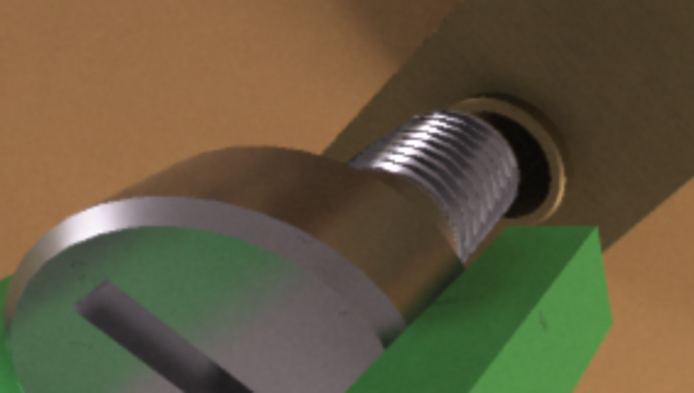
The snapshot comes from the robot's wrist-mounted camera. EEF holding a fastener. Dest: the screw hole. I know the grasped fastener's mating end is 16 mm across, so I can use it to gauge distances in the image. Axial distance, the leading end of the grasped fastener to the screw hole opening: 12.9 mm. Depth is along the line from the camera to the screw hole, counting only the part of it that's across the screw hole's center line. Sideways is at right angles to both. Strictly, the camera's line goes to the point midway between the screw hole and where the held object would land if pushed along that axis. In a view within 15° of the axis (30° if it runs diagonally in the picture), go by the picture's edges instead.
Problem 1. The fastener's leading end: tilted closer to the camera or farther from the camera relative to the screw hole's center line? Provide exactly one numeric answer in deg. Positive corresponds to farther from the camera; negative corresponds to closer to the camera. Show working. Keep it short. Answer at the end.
Leading end at (457, 166)
50 mm back along its center line: (230, 374)
If it were straight, that would be at (105, 383)
The difference has a component of 82.7 px closer to the camera
At about 8.74 px/mm, that's 82.7 / 8.74 = 9.5 mm
Its tail end leans asin(9.5 / 50) = 11° that way, so its leading end points farther from the camera
Final answer: 11
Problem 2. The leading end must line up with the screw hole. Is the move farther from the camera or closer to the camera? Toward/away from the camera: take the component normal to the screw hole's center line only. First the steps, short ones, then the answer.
Leading end at (457, 166), screw hole at (496, 166)
Gap along the axis ≈ 12.9 mm
Pushed straight in, it lands at (508, 135)
Its miss has a component of 28.6 px closer to the camera
Scale that way ≈ 5.89 px/mm
Offset = 28.6 / 5.89 = 4.9 mm
Final answer: Farther
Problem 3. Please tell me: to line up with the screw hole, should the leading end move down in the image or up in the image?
Down
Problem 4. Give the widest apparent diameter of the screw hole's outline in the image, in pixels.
121
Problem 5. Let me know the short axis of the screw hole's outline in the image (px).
93
